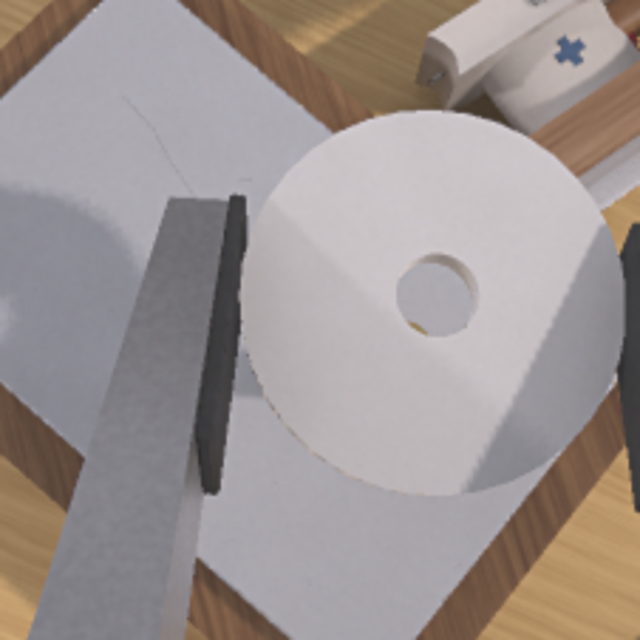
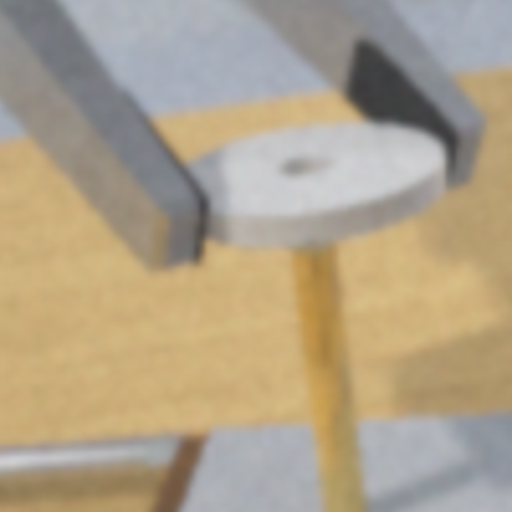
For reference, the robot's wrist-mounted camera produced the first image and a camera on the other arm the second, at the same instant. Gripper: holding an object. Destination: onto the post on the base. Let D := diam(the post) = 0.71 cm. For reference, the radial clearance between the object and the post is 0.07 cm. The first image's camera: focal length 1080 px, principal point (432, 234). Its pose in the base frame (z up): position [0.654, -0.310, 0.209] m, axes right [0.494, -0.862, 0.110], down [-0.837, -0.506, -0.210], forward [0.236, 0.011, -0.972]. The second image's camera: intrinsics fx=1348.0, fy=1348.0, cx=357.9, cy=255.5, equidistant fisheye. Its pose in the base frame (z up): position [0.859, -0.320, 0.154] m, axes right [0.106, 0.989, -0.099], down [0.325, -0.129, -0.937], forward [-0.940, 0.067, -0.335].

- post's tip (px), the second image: (313, 245)
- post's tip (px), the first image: (402, 351)
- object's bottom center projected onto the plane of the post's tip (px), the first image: (422, 314)
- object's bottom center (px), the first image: (431, 302)
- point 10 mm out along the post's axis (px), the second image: (305, 181)
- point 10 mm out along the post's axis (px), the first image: (410, 341)
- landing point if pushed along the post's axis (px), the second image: (316, 255)
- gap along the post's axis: 9.1 mm

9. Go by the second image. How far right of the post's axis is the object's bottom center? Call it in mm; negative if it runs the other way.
0.3
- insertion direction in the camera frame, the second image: [0.10, 0.94, 0.34]

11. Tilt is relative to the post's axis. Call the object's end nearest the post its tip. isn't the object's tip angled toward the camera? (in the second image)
no

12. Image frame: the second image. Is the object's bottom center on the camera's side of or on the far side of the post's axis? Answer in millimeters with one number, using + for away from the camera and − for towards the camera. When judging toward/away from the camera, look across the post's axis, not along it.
-4.7

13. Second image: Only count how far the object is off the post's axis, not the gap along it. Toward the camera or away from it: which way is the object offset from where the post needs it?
Toward
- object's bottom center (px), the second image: (309, 196)

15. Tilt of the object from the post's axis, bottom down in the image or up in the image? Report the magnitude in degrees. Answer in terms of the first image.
down, 2°
